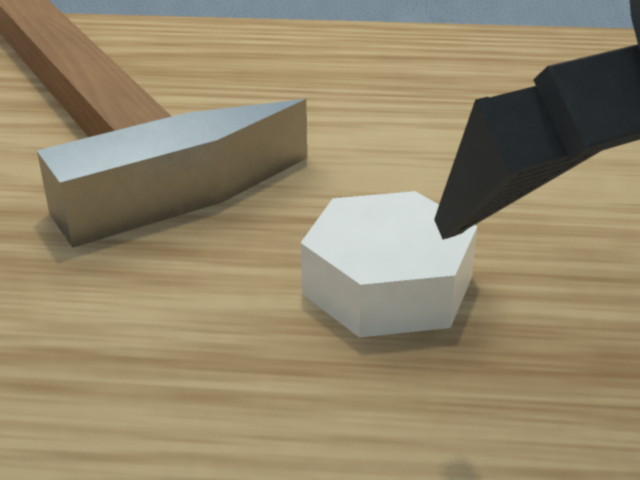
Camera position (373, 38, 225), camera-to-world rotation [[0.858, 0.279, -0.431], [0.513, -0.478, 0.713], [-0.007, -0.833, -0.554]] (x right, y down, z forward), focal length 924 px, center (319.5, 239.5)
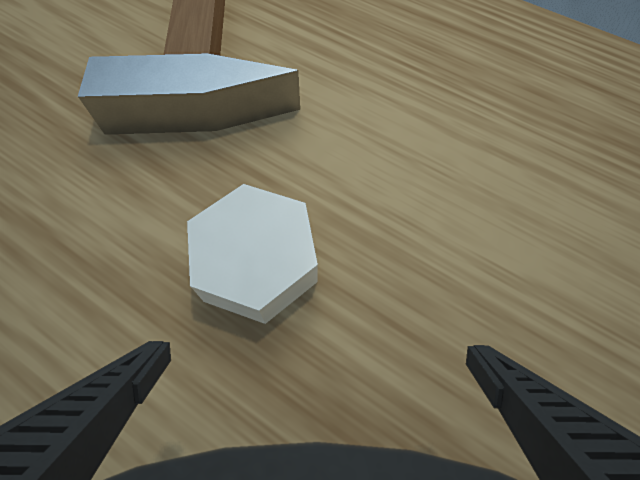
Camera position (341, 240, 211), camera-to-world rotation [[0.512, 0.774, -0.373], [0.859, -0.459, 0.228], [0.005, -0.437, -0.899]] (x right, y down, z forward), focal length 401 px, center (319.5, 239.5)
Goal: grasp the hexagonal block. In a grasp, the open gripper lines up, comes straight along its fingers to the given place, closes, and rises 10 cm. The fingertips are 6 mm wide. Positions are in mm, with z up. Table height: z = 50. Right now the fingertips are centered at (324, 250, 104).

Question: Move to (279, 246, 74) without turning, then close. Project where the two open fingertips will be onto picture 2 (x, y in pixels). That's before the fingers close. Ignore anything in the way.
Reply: (141, 263) and (351, 265)

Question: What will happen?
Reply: The fingers miss it, and close on air.

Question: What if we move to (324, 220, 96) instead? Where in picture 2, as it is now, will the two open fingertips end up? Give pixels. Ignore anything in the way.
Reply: (72, 416) and (366, 420)

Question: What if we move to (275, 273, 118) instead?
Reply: (166, 148) and (434, 151)

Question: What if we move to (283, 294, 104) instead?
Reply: (250, 168) and (487, 171)
